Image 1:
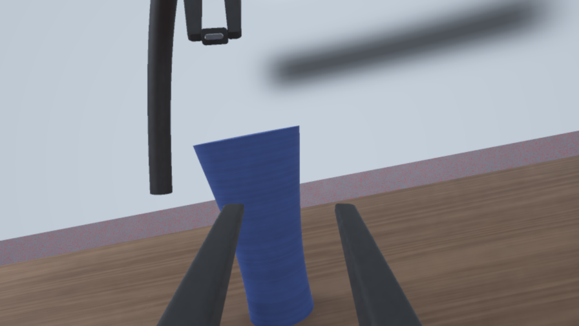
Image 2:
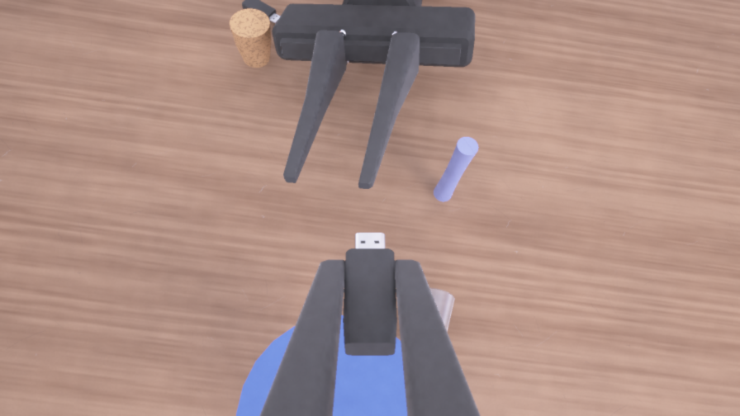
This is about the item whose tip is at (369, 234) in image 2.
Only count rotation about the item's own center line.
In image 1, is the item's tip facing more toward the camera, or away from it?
Toward
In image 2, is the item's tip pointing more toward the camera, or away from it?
Away
